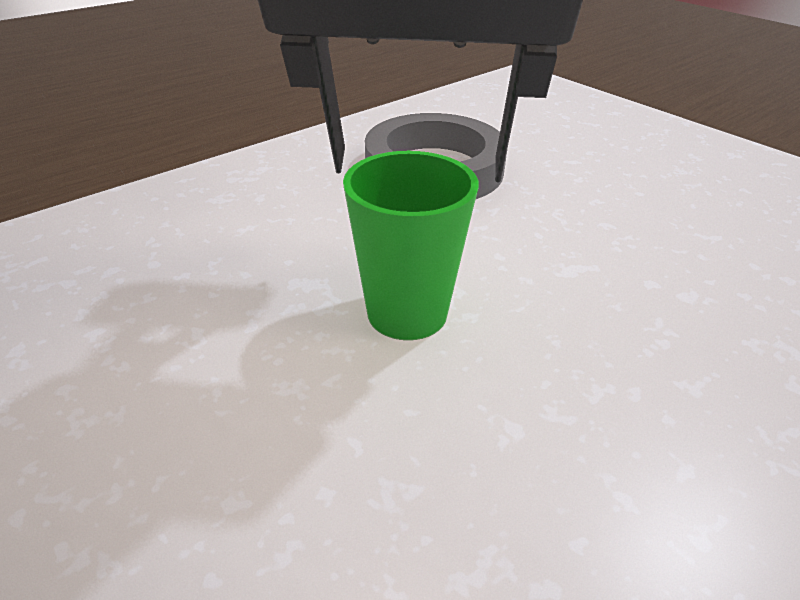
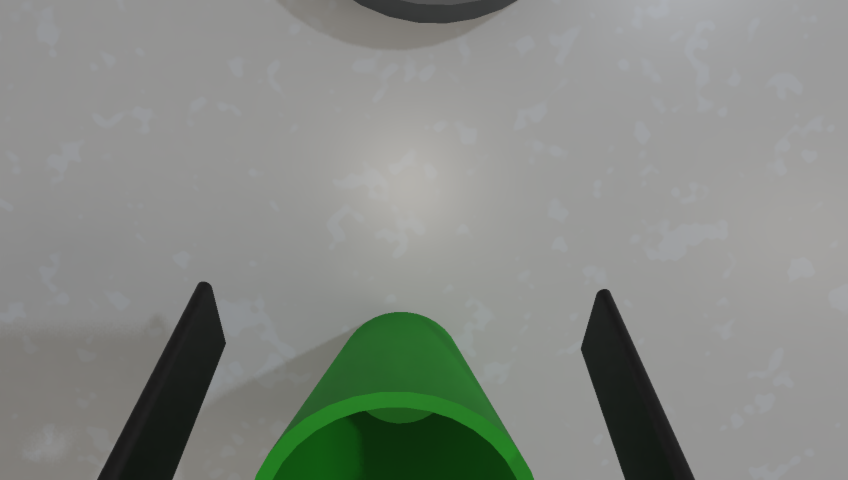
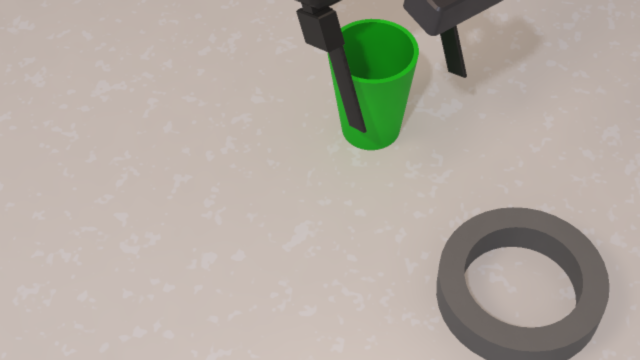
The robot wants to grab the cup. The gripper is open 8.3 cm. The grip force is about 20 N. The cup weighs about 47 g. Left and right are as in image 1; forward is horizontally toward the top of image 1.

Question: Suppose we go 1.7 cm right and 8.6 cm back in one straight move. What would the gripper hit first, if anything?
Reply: The cup
